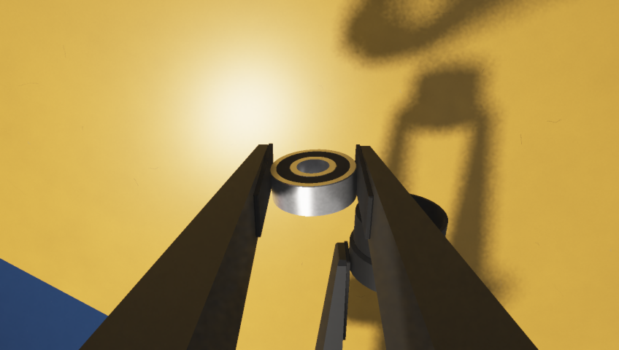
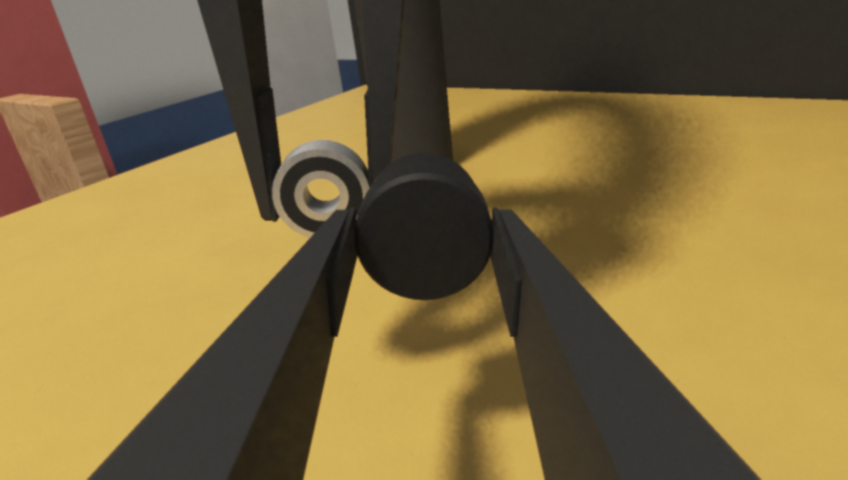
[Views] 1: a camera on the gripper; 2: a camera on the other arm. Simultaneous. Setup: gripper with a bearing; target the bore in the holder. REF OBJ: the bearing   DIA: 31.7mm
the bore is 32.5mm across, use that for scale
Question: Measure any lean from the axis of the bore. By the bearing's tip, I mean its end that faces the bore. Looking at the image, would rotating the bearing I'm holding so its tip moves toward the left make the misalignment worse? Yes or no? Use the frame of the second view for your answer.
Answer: No
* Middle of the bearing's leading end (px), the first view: [314, 193]
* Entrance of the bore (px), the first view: [400, 212]
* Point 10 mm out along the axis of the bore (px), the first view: [403, 189]
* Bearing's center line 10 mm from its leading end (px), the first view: [313, 169]
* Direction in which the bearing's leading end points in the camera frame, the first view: [0.06, 0.89, 0.45]
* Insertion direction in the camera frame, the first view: [-0.01, 0.90, 0.43]
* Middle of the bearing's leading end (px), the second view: [321, 196]
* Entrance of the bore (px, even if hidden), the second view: [423, 207]
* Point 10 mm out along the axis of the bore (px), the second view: [423, 196]
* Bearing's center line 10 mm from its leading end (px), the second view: [324, 185]
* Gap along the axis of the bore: 8.4 mm
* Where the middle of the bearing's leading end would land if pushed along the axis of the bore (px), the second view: [317, 205]
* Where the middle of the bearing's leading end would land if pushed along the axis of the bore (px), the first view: [314, 212]
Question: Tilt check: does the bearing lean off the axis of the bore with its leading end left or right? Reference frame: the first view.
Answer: Right
